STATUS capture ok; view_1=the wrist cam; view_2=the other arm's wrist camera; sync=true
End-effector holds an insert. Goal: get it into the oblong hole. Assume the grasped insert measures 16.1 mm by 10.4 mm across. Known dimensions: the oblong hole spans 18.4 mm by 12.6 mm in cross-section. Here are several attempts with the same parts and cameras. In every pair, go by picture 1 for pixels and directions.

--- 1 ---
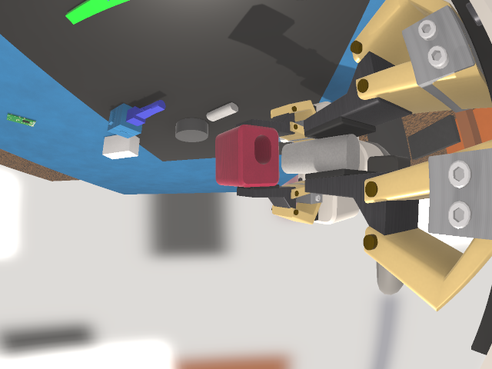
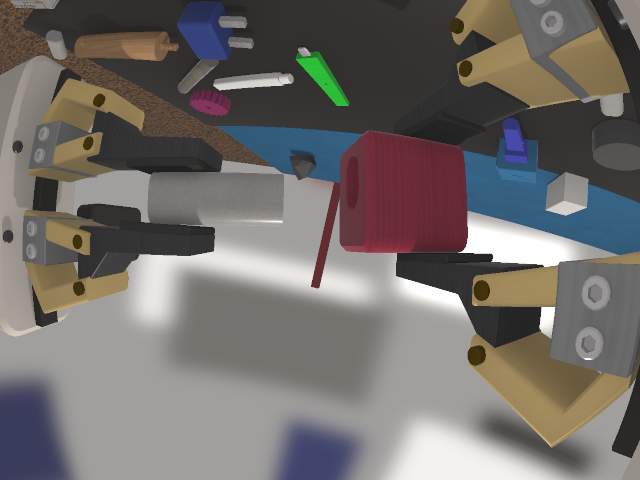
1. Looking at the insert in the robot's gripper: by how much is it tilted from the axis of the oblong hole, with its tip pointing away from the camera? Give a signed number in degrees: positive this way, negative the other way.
0
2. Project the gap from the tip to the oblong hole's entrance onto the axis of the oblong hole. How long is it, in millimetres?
23 mm

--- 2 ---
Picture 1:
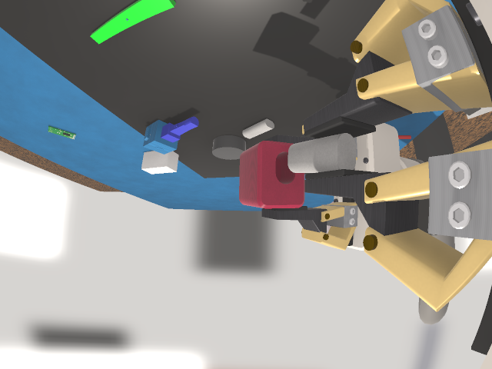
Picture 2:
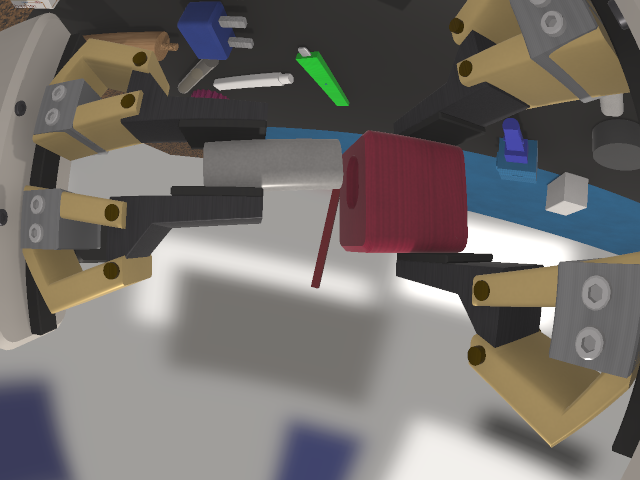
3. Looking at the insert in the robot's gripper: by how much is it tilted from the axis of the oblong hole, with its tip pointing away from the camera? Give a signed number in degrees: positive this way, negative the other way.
1
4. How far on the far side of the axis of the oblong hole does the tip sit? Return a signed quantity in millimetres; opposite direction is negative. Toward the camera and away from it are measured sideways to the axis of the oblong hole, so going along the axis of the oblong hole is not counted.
5
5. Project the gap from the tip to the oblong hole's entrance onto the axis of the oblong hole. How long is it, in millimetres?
6 mm

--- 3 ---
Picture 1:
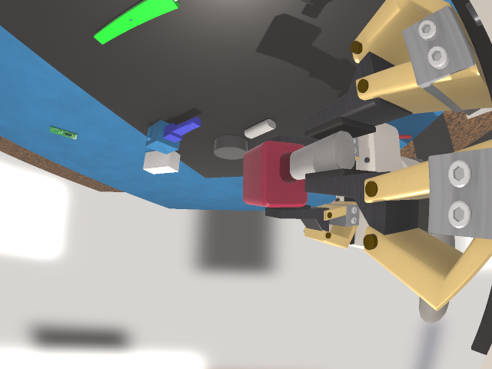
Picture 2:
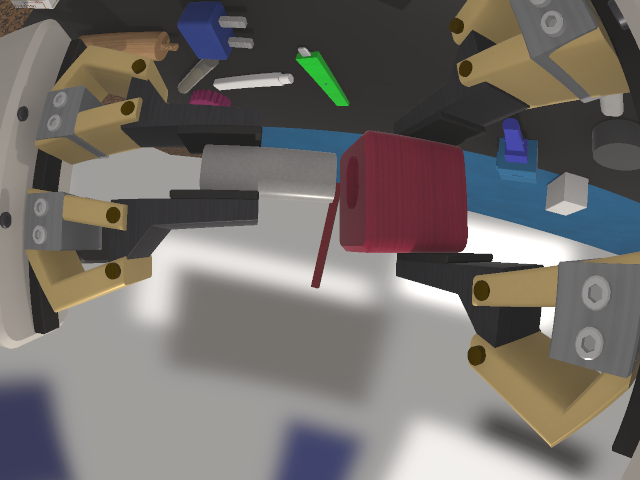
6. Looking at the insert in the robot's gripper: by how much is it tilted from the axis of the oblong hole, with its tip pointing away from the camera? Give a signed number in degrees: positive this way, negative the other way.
3
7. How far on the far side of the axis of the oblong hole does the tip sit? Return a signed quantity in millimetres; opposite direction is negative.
2
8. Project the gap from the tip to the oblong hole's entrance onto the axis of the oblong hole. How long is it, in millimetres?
7 mm
